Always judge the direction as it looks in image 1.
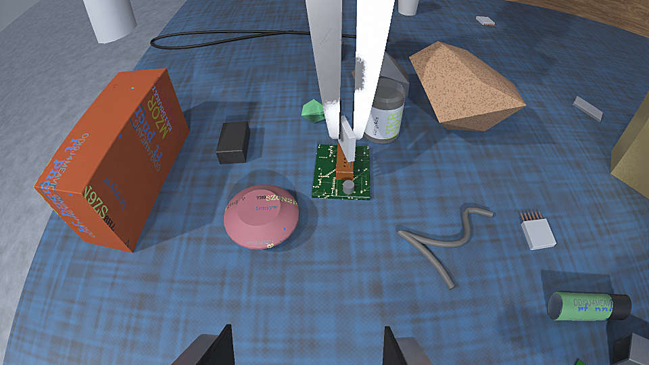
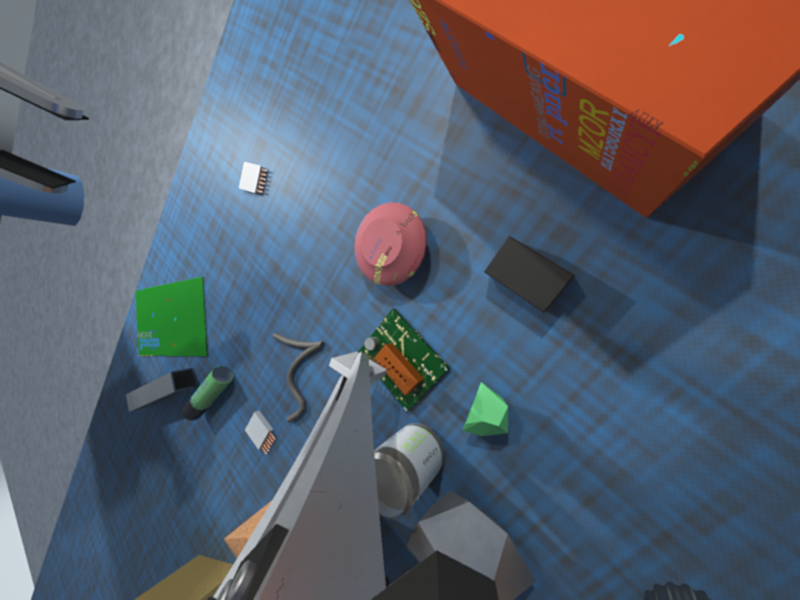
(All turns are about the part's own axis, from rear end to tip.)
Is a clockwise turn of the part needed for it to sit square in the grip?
Yes
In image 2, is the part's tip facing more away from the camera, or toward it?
Away
